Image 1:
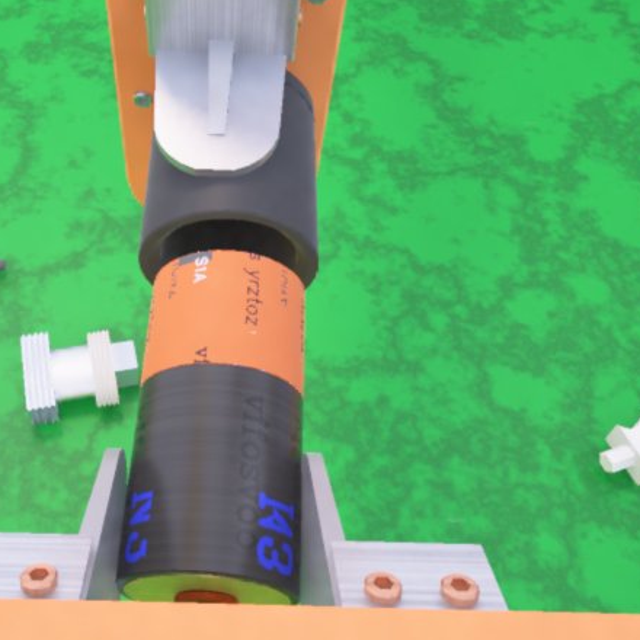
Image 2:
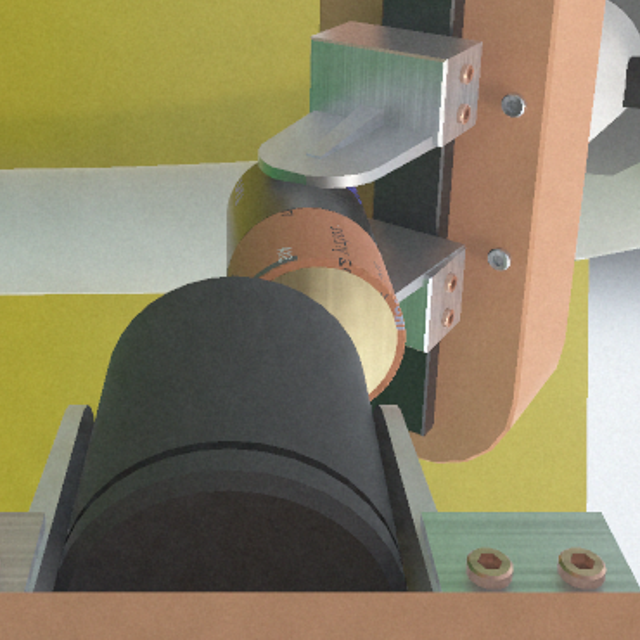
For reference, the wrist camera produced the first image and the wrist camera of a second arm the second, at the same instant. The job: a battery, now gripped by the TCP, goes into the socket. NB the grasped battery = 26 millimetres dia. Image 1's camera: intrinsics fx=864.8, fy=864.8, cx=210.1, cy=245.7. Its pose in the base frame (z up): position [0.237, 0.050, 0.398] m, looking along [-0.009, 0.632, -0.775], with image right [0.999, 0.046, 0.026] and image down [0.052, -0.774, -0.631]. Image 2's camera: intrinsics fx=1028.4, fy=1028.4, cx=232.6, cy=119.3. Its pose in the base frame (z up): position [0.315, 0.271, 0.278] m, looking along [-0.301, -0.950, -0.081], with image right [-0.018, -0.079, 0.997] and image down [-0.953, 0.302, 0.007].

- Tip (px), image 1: (229, 291)
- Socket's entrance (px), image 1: (228, 266)
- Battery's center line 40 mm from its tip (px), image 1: (212, 525)
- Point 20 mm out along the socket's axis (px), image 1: (224, 359)
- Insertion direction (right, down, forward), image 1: [0.05, -0.81, 0.58]
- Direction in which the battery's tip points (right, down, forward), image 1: [0.07, -0.82, 0.56]
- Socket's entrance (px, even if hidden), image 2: (235, 392)
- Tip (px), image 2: (316, 341)
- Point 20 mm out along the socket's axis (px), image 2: (237, 319)
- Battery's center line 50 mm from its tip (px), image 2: (294, 215)
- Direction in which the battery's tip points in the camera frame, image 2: [0.01, 0.28, -0.96]
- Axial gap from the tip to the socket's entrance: 13 mm
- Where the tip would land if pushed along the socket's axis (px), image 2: (322, 390)
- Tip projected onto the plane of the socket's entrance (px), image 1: (231, 231)

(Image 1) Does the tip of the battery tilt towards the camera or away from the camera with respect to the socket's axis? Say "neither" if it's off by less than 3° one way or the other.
neither

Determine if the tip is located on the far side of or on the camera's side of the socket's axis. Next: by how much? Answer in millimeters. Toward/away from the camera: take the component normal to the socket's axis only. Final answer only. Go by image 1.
Camera's side, 12 mm

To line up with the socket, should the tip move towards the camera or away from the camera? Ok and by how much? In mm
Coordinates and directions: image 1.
Away, 12 mm

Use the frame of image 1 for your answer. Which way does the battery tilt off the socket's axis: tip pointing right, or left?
Right

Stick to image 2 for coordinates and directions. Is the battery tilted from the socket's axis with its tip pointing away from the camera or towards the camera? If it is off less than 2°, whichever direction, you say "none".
none

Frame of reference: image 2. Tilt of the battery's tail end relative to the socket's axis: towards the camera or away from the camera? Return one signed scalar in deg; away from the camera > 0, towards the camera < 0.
1
